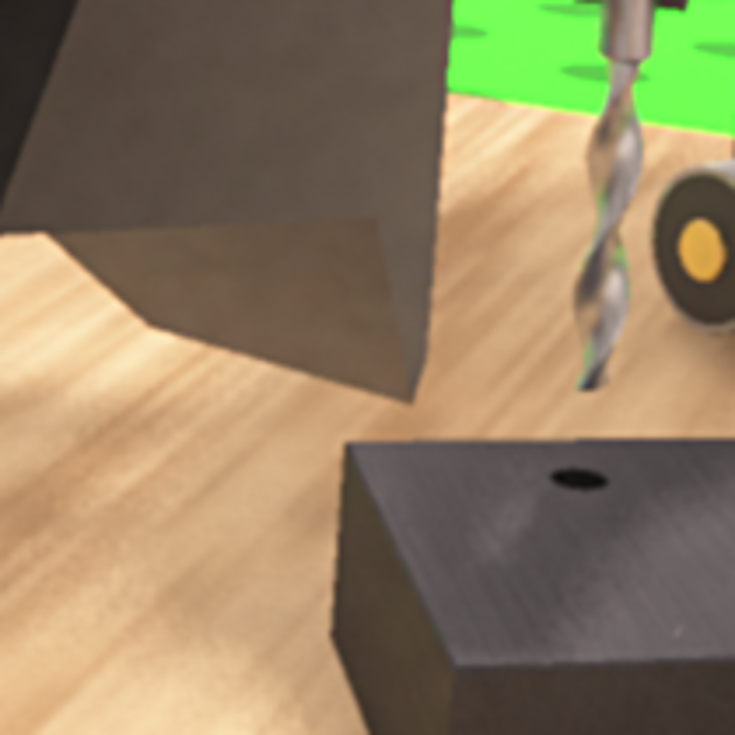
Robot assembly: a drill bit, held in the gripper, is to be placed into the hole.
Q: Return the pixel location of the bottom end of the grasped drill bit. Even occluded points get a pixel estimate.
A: (591, 384)
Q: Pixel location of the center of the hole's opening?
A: (579, 479)
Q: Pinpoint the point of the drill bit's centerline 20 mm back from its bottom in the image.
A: (609, 202)
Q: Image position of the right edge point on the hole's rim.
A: (609, 482)
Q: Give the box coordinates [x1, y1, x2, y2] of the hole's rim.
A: [549, 468, 609, 490]
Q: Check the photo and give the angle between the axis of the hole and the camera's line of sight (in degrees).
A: 68
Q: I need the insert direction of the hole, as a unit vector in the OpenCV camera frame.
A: [-0.09, 0.96, 0.27]
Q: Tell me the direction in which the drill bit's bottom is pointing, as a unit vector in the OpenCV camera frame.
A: [-0.09, 0.96, 0.27]
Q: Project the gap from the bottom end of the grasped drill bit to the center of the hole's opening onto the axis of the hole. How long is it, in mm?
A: 9.7 mm
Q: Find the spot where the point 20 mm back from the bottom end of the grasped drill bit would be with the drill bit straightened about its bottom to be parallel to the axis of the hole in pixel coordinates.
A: (609, 202)
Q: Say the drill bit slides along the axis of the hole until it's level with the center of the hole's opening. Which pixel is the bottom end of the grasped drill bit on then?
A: (583, 470)
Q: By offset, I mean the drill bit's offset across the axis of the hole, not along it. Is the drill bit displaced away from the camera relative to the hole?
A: Yes
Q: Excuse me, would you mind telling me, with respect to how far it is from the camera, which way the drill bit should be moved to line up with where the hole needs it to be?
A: Nearer the camera
